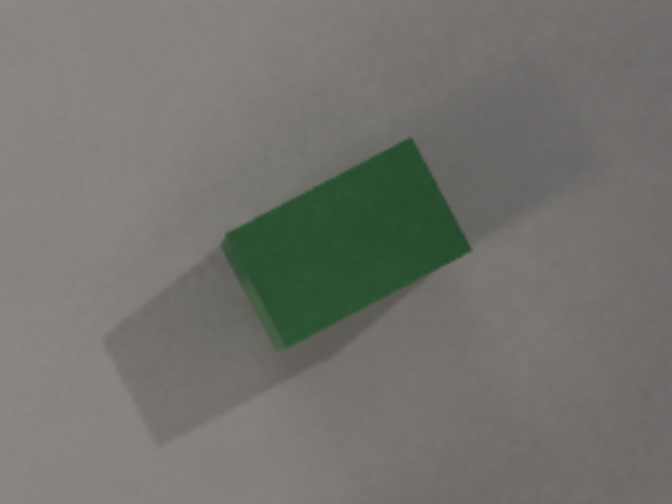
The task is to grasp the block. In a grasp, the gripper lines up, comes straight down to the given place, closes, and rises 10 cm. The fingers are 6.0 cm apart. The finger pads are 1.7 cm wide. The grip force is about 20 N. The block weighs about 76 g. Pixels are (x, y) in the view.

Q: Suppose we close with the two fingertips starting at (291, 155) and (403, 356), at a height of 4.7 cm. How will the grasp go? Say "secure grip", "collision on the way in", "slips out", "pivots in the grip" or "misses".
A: misses
